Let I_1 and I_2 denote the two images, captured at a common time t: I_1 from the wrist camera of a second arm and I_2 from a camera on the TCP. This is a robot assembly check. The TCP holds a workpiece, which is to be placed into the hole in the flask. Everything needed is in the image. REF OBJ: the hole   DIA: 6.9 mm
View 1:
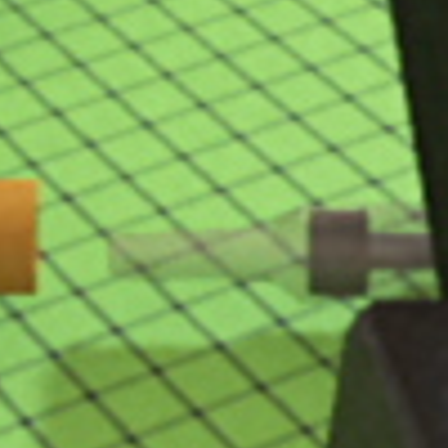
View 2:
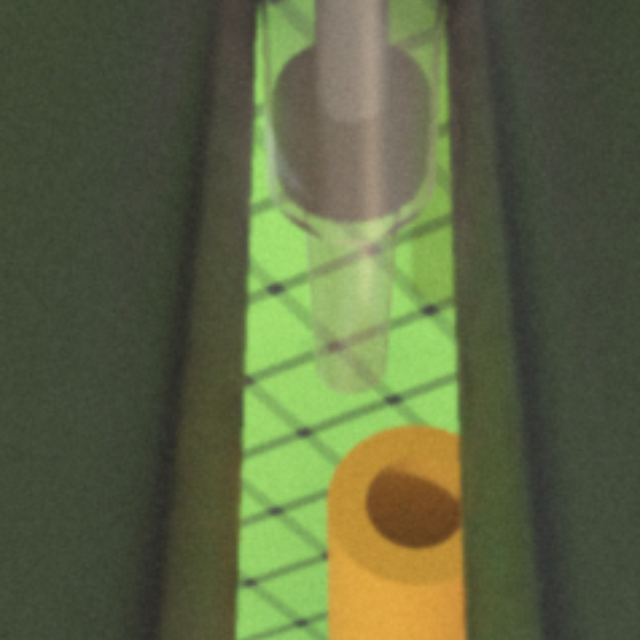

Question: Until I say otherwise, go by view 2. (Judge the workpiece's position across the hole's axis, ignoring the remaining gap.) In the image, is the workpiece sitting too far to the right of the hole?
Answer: No
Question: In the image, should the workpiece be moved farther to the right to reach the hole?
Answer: Yes
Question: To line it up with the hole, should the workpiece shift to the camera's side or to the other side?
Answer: the camera's side
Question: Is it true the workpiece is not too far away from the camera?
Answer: No
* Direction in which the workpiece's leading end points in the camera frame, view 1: [-1.00, 0.00, 0.09]
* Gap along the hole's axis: 7.8 mm
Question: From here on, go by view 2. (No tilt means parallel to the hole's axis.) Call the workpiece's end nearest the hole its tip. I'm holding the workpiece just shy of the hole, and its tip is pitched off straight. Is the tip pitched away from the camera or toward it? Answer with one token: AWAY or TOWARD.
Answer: AWAY
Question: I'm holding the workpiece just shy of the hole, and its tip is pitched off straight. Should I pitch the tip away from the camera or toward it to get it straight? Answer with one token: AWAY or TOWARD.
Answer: TOWARD
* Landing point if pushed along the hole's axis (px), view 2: (351, 430)
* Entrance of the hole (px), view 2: (416, 502)
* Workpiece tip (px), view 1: (111, 256)
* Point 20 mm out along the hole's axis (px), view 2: (423, 322)
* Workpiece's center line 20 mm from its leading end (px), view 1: (298, 253)
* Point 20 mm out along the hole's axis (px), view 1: (228, 239)
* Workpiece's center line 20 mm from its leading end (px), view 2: (351, 174)
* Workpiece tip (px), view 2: (351, 364)
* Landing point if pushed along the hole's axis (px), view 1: (39, 256)
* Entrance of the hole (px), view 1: (36, 237)
